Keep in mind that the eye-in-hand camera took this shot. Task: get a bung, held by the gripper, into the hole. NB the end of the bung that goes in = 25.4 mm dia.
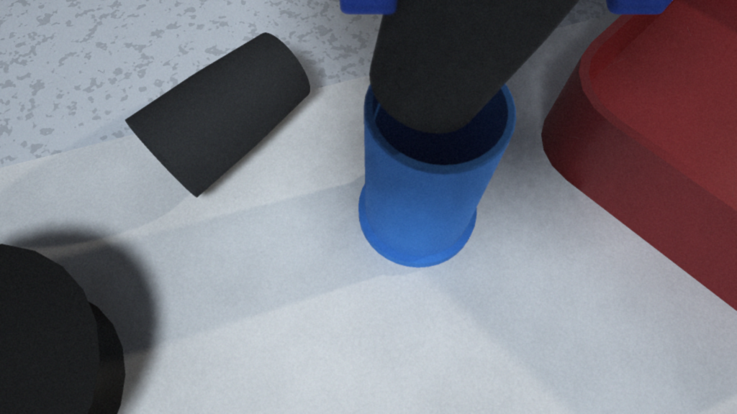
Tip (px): (425, 84)
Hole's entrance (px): (440, 106)
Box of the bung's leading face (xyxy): [369, 40, 478, 133]
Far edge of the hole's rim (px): (449, 55)
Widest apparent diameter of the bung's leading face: 115 px
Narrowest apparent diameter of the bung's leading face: 85 px
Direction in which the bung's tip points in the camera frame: [-0.24, 0.42, 0.87]
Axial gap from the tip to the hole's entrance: 2.8 mm
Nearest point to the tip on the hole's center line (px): (442, 97)
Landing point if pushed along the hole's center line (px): (423, 94)
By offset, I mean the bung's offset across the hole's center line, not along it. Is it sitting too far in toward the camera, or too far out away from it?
Too far out away from it
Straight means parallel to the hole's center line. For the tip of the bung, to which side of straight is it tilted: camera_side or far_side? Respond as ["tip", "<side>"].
["tip", "camera_side"]
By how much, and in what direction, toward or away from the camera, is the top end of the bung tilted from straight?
4° away from the camera
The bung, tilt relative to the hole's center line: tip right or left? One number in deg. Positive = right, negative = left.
-14
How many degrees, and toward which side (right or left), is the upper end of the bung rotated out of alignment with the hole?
14° to the right
